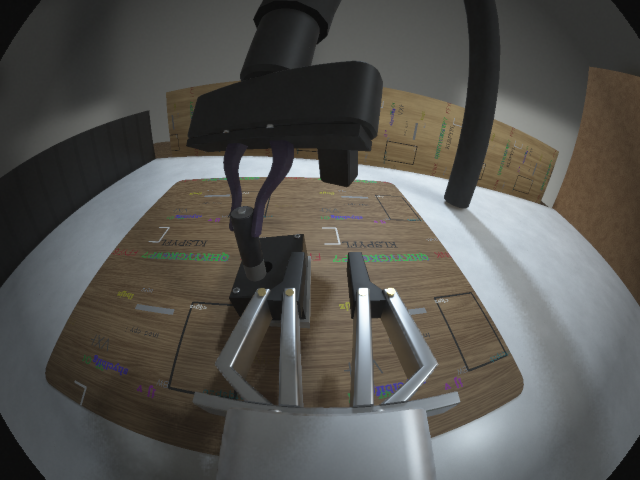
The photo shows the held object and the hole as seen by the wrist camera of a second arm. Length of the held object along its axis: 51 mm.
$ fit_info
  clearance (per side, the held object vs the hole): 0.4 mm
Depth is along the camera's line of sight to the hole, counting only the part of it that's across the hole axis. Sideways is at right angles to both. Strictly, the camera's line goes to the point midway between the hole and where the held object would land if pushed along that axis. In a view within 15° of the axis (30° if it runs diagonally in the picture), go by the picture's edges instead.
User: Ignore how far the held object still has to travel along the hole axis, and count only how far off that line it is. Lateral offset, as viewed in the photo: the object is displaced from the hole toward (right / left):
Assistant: Left
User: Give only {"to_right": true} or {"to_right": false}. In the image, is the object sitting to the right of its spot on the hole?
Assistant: {"to_right": false}
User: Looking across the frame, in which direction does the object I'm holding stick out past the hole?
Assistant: To the left.
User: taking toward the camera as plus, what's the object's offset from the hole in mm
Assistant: +19.2 mm
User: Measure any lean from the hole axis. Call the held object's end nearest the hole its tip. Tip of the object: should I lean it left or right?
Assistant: Right.
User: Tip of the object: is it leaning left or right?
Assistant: Left.
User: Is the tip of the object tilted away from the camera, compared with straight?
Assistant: Yes
